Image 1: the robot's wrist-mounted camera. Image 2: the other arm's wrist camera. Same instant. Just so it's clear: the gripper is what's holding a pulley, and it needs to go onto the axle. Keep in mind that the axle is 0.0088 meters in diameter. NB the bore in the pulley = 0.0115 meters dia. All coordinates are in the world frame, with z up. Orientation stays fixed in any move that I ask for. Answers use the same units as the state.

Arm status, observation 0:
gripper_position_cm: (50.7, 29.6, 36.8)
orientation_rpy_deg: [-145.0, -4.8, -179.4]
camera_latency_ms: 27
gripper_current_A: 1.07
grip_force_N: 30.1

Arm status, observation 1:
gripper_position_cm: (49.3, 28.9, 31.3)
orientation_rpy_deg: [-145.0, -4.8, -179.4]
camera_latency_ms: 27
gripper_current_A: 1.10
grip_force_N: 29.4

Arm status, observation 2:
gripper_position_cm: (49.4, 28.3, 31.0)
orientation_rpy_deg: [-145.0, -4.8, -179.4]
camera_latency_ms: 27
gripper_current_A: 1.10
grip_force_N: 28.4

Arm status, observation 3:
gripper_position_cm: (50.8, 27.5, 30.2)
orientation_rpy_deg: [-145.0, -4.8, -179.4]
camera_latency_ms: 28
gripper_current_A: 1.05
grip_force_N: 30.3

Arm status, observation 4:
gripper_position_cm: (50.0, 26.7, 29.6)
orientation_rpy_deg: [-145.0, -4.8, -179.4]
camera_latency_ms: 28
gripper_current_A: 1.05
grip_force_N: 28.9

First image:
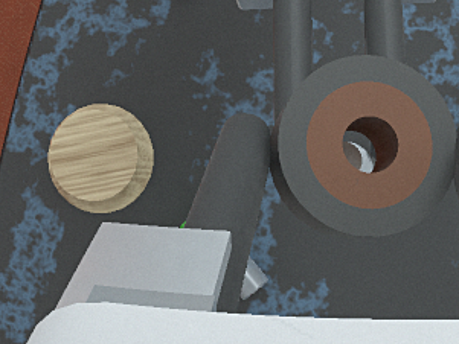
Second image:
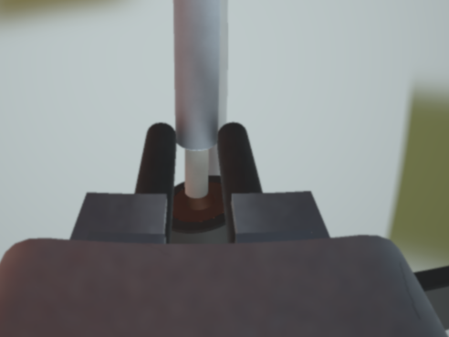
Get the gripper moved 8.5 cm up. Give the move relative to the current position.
(0.0, 0.0, 8.5)
